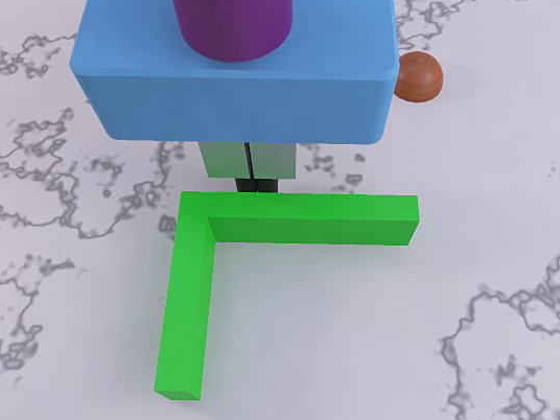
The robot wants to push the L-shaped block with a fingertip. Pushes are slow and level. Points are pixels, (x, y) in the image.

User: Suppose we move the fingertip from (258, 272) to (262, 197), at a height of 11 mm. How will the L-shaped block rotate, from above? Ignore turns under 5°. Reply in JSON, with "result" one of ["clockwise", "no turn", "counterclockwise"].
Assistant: {"result": "no turn"}

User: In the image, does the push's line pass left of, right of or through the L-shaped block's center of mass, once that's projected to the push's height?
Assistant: Through it
